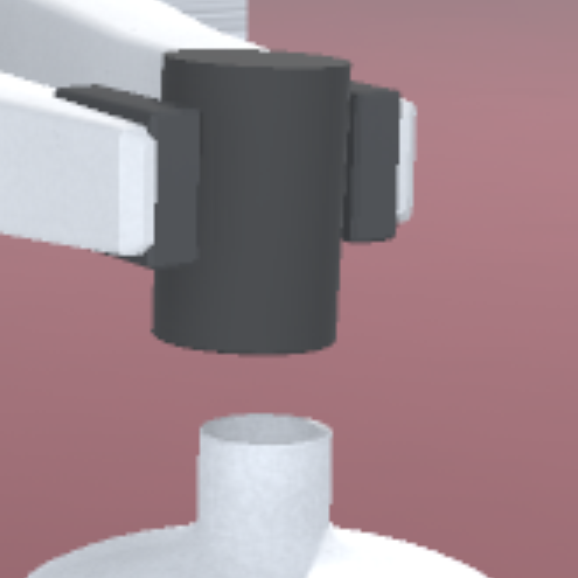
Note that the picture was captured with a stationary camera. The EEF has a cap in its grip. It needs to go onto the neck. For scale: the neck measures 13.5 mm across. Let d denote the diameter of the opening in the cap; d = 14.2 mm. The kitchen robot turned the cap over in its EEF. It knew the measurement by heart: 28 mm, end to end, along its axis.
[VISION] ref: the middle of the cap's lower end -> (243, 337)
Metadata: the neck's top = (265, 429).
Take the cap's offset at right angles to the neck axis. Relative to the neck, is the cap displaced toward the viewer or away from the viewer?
Away from the viewer

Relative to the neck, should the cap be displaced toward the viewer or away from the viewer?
Toward the viewer

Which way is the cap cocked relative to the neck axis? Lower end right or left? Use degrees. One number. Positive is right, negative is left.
-2

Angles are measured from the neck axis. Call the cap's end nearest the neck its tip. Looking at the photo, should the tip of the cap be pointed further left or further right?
It should be pointed further right.
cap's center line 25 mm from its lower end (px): (255, 91)
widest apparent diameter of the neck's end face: 132 px
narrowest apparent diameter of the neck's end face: 32 px
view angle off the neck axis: 76 deg
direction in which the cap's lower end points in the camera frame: [-0.05, 0.98, 0.21]
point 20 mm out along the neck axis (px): (269, 234)
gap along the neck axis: 8.8 mm
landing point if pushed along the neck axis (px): (242, 421)
